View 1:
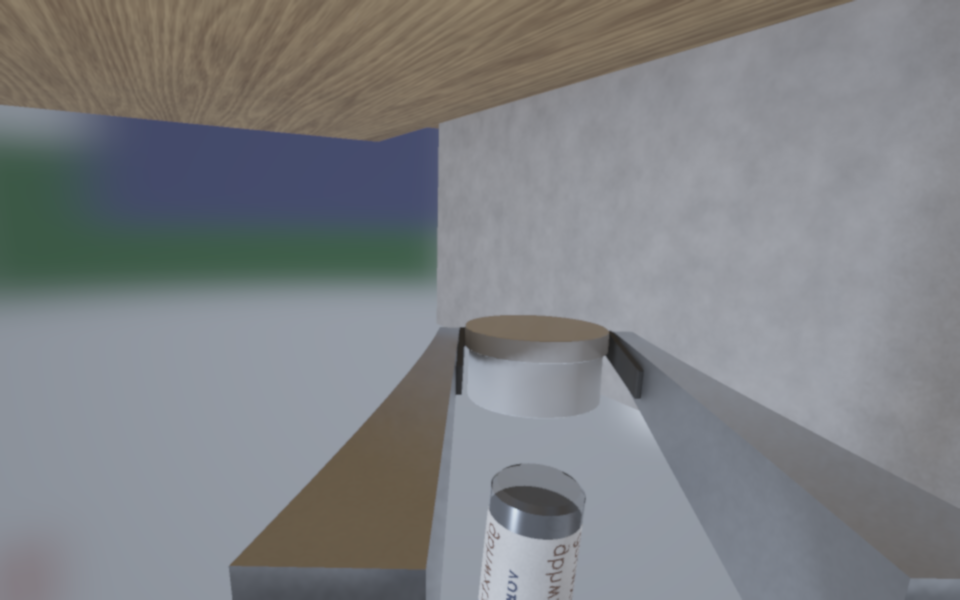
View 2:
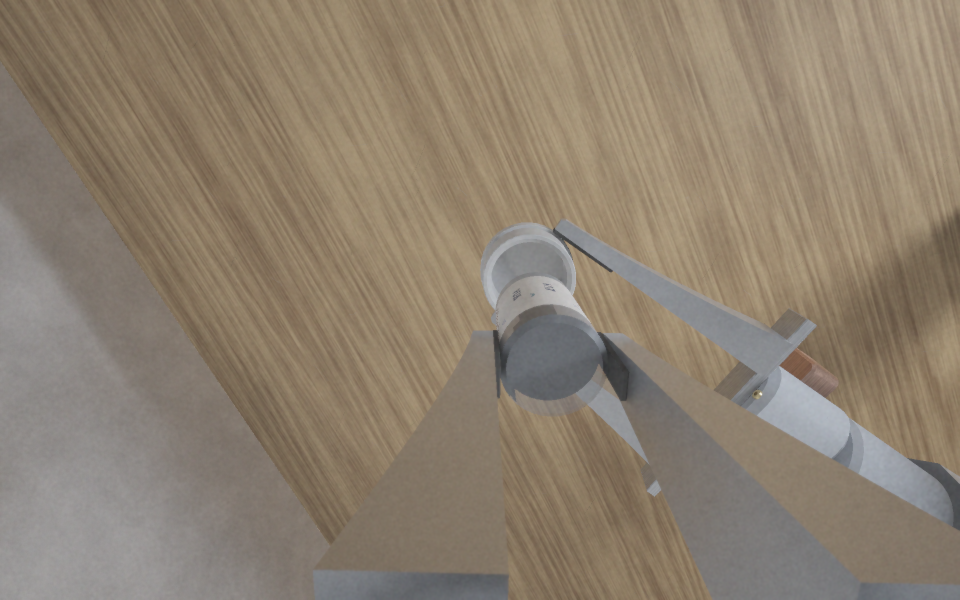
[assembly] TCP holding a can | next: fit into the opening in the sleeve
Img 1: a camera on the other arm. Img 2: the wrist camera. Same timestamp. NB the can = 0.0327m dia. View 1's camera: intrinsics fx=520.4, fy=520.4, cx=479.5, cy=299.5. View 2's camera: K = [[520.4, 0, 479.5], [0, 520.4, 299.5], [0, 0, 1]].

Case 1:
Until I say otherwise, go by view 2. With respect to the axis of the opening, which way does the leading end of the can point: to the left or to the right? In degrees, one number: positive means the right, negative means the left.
-1.5

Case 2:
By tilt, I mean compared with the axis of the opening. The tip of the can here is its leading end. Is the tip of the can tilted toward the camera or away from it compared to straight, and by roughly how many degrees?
Away from the camera, 3.9°

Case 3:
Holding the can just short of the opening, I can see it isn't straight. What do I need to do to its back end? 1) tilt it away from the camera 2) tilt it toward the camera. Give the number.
1

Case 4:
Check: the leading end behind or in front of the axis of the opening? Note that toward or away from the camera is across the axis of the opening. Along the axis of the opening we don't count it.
behind

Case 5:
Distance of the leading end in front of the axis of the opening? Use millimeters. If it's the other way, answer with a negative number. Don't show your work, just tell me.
-4
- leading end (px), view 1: (538, 483)
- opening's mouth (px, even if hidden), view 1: (532, 395)
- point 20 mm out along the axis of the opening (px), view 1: (530, 451)
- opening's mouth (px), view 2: (529, 280)
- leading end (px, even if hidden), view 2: (534, 309)
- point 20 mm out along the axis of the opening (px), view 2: (532, 293)
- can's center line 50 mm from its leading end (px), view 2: (547, 348)
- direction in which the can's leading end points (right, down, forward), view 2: [0.01, -0.24, 0.97]
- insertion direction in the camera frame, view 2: [0.02, -0.31, 0.95]
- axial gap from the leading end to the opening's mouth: 30 mm
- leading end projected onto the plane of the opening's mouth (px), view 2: (529, 288)
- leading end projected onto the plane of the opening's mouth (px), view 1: (542, 397)
